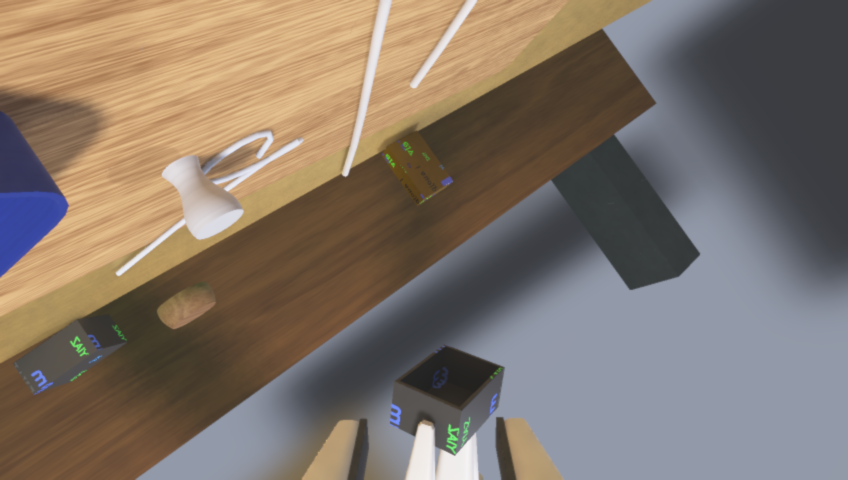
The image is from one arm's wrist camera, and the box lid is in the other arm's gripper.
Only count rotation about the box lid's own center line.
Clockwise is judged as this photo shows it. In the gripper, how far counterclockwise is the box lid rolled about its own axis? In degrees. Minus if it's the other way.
-9

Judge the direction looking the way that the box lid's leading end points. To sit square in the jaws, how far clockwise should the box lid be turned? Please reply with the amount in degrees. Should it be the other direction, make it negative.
9

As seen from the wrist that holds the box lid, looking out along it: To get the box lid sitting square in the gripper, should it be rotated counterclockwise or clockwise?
Clockwise

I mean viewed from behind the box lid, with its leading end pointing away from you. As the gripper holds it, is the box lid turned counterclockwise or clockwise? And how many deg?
9° counterclockwise
